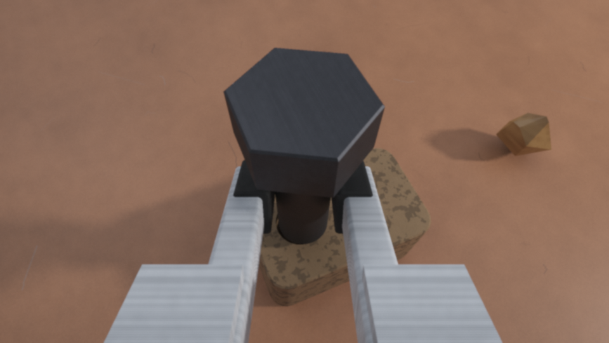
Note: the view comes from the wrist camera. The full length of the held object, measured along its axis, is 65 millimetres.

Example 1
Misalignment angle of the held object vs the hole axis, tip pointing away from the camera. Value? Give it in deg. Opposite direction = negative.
-1

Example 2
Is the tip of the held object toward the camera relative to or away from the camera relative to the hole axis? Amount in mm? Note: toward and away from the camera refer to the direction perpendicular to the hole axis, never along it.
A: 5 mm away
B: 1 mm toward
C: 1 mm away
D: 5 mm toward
B

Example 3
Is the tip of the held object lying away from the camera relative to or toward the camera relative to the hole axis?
Toward

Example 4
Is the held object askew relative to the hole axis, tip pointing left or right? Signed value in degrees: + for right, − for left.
3

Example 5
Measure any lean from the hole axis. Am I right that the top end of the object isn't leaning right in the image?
Yes
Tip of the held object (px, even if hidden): (303, 223)
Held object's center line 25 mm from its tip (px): (303, 189)
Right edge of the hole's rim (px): (323, 224)
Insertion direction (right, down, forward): [-0.05, 0.50, 0.86]
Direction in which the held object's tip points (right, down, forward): [0.00, 0.53, 0.85]
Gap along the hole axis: 2 mm
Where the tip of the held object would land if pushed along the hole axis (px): (302, 225)
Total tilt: 3°
